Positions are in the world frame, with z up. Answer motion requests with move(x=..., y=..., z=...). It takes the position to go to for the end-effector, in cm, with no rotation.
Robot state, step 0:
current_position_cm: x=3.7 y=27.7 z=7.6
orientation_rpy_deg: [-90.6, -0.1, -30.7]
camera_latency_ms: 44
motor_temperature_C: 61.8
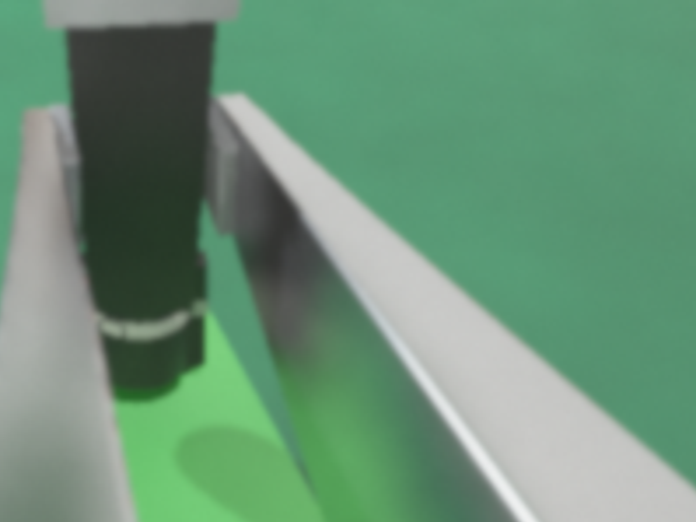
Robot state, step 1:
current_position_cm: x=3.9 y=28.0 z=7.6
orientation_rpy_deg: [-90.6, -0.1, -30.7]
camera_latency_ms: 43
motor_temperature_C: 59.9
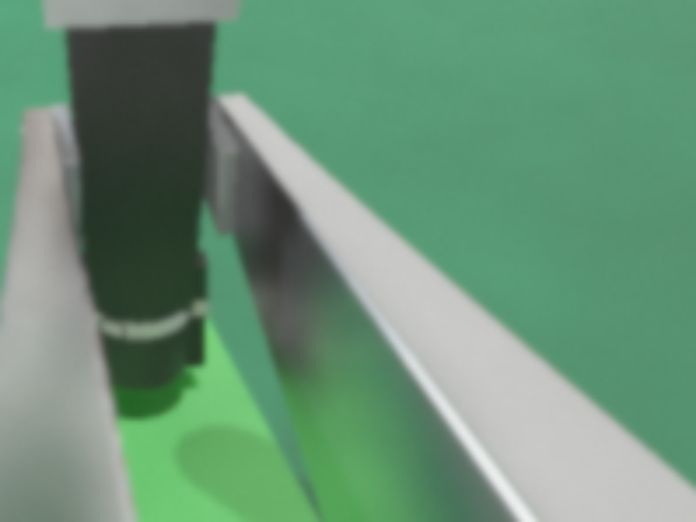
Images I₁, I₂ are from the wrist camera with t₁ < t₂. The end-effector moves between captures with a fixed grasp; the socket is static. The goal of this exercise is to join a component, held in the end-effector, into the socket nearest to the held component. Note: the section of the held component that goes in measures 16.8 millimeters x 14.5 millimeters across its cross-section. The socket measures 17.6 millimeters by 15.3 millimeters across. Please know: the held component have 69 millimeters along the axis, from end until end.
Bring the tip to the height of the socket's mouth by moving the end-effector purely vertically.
move(x=3.9, y=28.0, z=6.9)

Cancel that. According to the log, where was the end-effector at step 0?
x=3.7 y=27.7 z=7.6
